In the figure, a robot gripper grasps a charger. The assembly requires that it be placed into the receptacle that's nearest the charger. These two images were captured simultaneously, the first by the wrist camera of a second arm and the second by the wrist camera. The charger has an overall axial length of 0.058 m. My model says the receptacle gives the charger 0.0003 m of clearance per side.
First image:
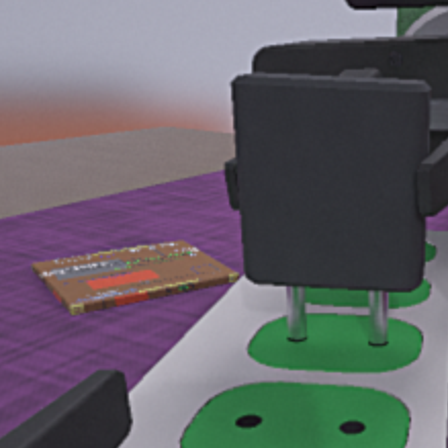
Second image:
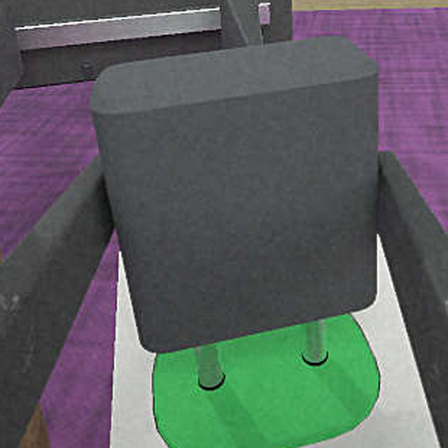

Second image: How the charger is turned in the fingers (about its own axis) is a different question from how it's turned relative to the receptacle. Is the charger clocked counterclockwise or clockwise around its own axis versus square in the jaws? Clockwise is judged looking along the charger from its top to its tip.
Counterclockwise

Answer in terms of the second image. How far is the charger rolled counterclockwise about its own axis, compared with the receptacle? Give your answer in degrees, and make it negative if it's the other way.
0

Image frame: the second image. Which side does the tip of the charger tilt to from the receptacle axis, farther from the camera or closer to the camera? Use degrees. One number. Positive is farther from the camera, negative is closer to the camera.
0
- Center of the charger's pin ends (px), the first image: (337, 339)
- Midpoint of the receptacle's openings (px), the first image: (337, 340)
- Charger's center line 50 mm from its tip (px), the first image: (334, 119)
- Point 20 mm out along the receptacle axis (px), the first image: (336, 258)
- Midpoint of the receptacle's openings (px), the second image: (264, 366)
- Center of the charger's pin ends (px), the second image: (263, 366)
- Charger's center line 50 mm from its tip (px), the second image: (239, 115)
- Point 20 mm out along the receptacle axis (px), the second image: (255, 279)
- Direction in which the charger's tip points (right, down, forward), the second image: [0.07, 0.92, 0.39]
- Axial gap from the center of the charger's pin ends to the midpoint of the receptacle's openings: 0 mm
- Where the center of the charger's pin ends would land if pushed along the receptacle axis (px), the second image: (263, 367)
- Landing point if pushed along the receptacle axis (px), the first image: (337, 340)
